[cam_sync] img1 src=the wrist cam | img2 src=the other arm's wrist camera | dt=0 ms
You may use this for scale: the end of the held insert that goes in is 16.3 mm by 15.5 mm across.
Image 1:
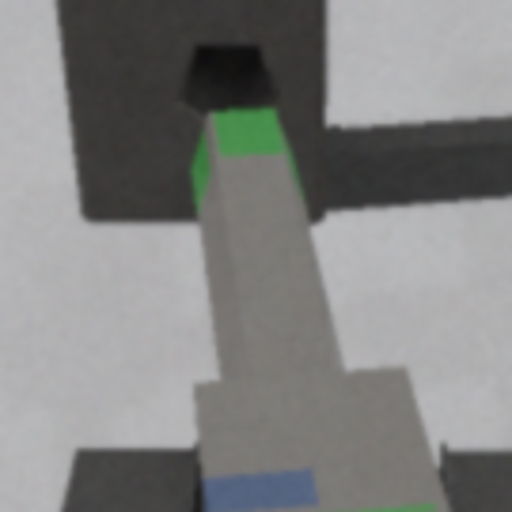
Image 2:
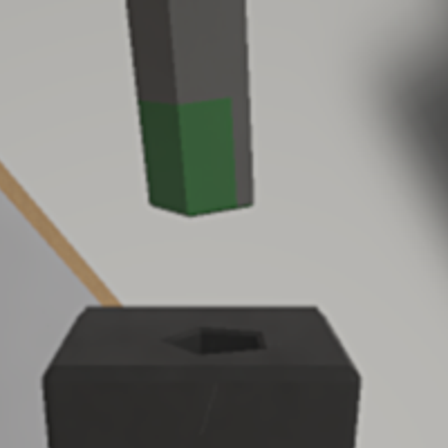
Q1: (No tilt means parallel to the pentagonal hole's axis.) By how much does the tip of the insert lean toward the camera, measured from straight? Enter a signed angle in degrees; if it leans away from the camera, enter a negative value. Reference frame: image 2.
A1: -8°

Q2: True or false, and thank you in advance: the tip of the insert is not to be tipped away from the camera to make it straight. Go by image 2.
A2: True

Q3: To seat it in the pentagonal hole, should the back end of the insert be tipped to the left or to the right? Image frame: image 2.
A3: right

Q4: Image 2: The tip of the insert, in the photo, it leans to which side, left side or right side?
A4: right

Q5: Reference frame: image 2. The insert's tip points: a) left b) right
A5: b

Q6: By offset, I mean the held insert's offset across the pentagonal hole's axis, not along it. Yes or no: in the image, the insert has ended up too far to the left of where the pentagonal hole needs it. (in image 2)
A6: Yes

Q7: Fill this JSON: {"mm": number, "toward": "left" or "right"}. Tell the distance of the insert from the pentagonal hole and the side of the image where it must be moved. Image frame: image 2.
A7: {"mm": 2, "toward": "right"}

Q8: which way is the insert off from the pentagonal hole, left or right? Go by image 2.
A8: left

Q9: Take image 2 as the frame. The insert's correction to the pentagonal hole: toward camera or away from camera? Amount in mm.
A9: Away from camera, 3 mm.

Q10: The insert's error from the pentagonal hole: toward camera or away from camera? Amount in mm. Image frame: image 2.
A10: Toward camera, 3 mm.

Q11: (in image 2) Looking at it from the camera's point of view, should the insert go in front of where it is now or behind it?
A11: behind
